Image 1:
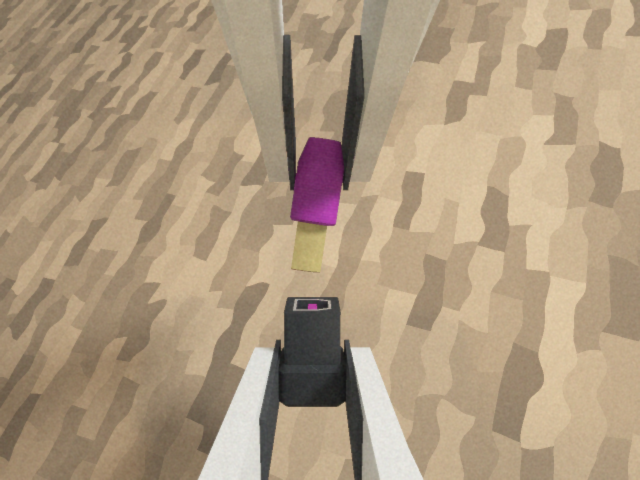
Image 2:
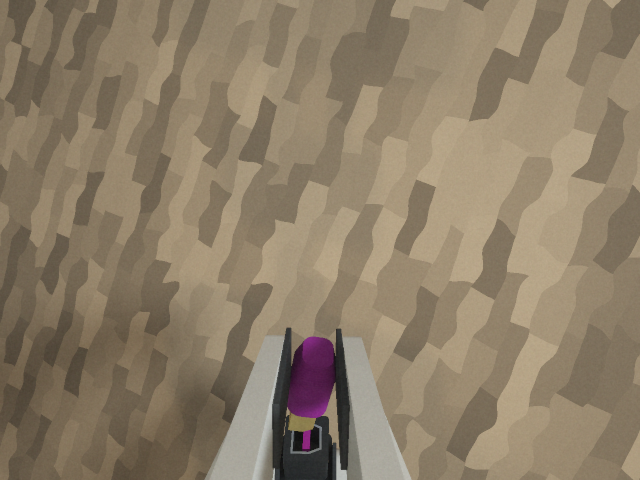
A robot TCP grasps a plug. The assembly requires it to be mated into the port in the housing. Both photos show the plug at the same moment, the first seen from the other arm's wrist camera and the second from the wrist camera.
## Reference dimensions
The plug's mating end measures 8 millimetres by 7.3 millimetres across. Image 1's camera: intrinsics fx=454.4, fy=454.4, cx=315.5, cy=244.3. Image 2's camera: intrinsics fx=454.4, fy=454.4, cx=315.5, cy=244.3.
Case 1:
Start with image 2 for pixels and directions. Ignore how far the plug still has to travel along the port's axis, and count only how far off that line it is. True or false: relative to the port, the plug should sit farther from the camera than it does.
False
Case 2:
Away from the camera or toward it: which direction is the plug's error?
Away from the camera.
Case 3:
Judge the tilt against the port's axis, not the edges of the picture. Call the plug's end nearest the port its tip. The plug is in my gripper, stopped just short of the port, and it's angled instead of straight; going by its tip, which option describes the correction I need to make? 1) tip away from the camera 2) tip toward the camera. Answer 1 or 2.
1
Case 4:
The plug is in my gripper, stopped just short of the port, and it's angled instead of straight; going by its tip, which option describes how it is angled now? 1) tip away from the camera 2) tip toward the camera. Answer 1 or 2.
2
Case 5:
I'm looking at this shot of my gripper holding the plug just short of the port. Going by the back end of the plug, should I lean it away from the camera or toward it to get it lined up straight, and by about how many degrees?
Toward the camera, 3°
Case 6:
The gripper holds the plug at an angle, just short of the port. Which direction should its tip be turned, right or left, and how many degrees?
Right, 9 degrees
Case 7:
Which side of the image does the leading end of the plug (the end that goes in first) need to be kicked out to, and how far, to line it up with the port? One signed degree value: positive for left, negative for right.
-9°
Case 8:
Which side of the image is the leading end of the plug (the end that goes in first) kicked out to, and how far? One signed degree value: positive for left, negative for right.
9°
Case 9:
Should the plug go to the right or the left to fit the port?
It should go to the right.
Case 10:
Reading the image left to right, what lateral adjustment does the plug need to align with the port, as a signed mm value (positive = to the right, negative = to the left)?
+2 mm
